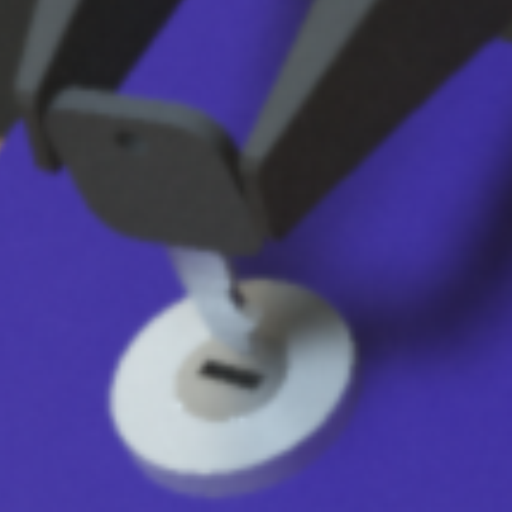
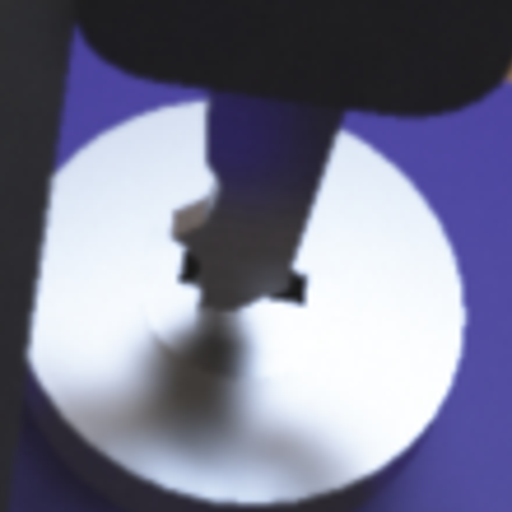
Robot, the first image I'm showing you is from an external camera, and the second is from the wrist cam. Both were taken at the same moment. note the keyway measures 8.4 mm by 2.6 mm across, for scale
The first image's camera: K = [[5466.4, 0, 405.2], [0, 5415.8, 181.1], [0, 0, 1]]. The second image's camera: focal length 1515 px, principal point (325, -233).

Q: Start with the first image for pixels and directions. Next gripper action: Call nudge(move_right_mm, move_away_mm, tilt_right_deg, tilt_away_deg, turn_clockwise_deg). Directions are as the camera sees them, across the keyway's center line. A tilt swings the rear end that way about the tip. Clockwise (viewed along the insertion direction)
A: nudge(-3.3, -0.6, 2, -1, 5)
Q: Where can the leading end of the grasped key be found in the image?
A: (251, 349)
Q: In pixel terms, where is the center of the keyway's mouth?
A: (231, 375)
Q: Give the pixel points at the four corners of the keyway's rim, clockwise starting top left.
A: (207, 358), (266, 375), (255, 392), (196, 375)
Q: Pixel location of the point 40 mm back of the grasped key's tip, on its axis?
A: (133, 125)
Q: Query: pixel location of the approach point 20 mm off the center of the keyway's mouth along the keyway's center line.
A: (180, 264)
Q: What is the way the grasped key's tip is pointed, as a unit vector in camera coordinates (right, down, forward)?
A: [0.30, 0.64, 0.70]
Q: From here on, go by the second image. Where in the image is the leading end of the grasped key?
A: (215, 296)
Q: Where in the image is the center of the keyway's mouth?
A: (243, 279)
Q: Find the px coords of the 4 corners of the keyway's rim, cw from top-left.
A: (182, 250), (310, 273), (306, 308), (176, 284)
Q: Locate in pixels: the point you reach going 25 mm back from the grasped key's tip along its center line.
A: (296, 18)
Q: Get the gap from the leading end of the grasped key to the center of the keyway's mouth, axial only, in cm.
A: 0.20 cm
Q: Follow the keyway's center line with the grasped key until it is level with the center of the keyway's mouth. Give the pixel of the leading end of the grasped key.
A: (211, 315)
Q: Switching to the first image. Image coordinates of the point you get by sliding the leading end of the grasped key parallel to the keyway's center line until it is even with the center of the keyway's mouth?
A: (256, 360)
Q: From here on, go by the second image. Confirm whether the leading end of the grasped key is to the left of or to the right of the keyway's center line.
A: Left
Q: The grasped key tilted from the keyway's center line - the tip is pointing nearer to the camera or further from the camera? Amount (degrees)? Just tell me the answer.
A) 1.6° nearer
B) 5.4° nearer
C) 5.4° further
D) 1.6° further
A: A
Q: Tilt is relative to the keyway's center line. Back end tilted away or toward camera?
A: away
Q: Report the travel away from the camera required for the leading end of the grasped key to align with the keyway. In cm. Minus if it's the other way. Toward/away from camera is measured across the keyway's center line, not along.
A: 0.31
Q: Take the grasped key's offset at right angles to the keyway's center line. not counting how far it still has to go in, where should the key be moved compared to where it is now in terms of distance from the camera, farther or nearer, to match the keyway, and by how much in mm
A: farther, 3.1 mm
